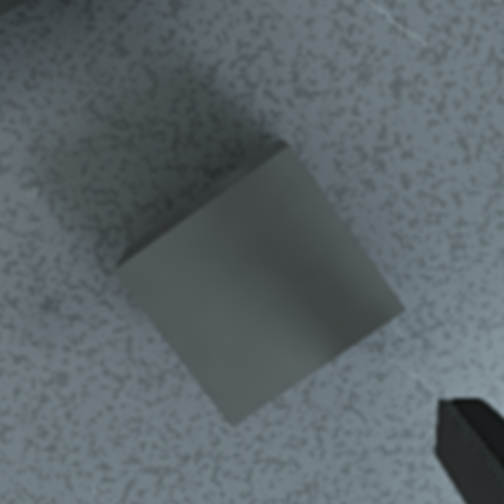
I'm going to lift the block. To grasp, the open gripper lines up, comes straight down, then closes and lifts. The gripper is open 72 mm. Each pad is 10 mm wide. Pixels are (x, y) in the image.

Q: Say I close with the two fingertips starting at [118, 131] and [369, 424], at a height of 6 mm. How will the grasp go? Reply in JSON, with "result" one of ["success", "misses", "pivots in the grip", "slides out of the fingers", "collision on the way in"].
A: {"result": "success"}
